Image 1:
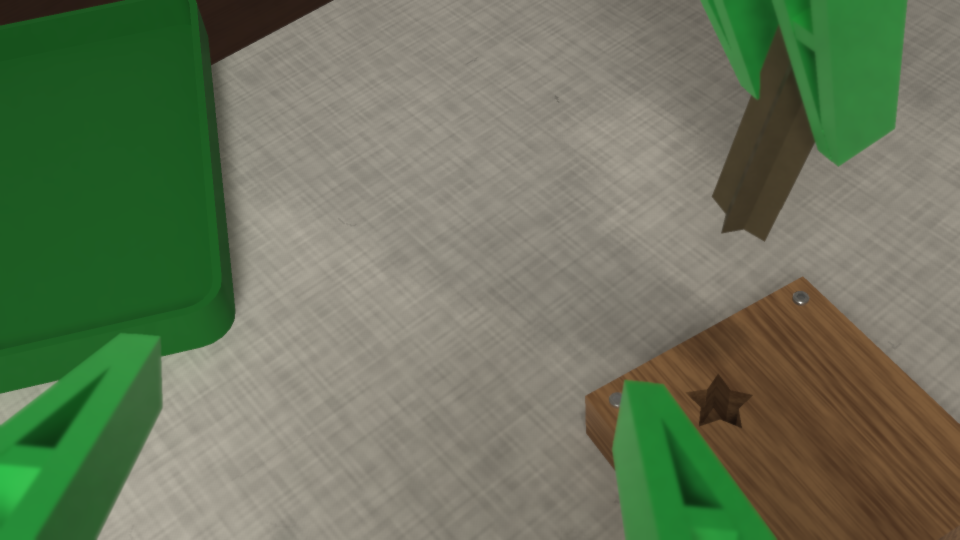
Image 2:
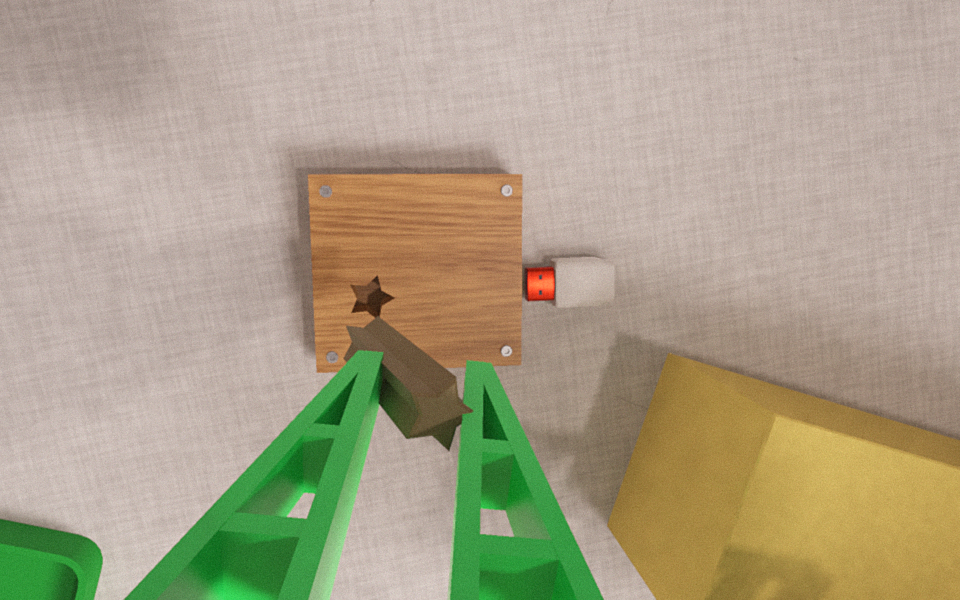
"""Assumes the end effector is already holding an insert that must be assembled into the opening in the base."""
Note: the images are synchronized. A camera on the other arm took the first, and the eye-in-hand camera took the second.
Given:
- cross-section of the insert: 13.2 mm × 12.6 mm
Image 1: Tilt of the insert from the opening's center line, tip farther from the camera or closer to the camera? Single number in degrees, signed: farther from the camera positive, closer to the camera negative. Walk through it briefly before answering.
If it were straight, the insert would be seen about 43° from end-on
It's seen about 34° from end-on
Its tail end leans 43 - 34 = 9° closer to the camera, so its tip points farther from the camera
Answer: 9
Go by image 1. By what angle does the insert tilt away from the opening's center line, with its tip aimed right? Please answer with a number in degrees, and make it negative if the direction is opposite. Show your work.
Tip at (744, 214)
30 mm back along its center line: (787, 119)
If it were straight, that would be at (762, 92)
The difference has a component of 28.8 px right
At about 6.19 px/mm, that's 28.8 / 6.19 = 4.7 mm
Its tail end leans asin(4.7 / 30) = 9° that way, so its tip points left
Answer: -9
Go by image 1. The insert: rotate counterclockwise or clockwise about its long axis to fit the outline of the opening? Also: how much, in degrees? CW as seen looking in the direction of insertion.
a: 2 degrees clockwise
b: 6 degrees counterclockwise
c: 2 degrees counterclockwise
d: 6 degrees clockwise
b
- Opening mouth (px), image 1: (719, 402)
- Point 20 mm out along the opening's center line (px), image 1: (726, 352)
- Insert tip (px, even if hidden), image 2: (366, 341)
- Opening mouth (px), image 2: (370, 298)
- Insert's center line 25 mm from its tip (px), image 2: (391, 366)
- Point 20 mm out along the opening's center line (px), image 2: (369, 308)
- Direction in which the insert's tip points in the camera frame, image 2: [-0.36, -0.16, 0.92]
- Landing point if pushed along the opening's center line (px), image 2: (371, 300)
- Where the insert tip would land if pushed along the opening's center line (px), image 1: (717, 404)
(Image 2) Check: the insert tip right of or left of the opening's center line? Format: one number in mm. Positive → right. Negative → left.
0.2
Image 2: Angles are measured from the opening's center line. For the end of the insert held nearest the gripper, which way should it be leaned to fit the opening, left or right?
left
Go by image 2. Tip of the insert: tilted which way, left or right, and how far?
13° to the left
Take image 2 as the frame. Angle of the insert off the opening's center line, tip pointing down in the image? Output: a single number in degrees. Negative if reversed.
-1
